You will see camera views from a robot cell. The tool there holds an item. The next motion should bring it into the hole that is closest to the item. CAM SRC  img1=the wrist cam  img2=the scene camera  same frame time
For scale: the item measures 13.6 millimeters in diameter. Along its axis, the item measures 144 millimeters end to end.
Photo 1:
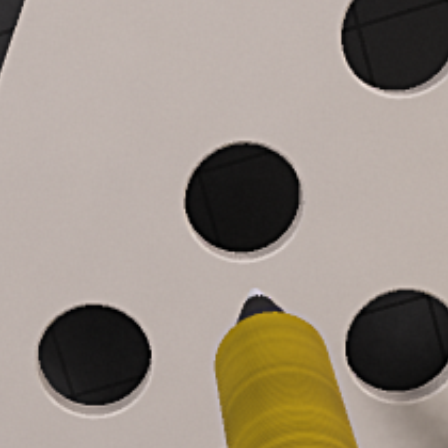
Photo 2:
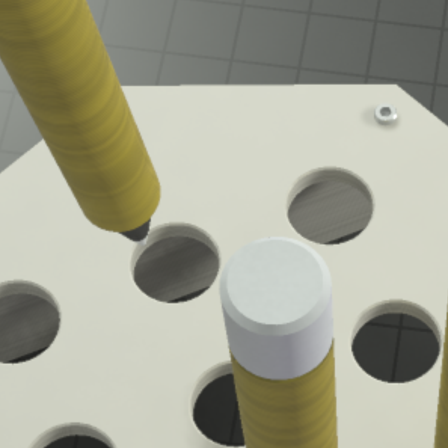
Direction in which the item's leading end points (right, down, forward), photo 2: [0.01, 0.29, 0.96]
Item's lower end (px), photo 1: (254, 292)
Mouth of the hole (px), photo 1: (244, 202)
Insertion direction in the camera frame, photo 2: [-0.03, 0.41, 0.91]
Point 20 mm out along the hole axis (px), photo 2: (163, 208)
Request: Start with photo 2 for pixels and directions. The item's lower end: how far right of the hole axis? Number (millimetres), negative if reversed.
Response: -4.9
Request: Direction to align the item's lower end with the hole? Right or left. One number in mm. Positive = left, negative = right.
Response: -4.9
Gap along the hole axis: 20.4 mm
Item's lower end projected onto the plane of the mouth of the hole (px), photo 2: (155, 295)
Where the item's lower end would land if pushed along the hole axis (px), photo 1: (242, 255)
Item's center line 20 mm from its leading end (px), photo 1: (270, 358)
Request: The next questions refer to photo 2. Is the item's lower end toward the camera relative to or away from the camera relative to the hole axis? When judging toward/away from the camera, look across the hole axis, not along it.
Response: Toward
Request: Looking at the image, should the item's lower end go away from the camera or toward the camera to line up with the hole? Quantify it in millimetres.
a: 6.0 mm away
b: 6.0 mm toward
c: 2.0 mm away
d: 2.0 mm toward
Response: a
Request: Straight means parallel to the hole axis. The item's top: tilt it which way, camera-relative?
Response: Away from the camera.
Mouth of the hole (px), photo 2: (174, 262)
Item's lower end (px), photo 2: (142, 242)
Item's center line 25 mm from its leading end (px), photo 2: (115, 185)
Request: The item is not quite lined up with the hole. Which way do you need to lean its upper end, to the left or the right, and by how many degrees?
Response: To the right, 4.4°
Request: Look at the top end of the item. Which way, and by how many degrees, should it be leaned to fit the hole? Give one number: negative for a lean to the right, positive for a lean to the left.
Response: -4.4°
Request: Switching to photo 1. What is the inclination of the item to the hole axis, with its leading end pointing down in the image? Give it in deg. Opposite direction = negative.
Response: -8.2
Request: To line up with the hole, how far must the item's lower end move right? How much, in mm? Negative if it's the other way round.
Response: 0.0
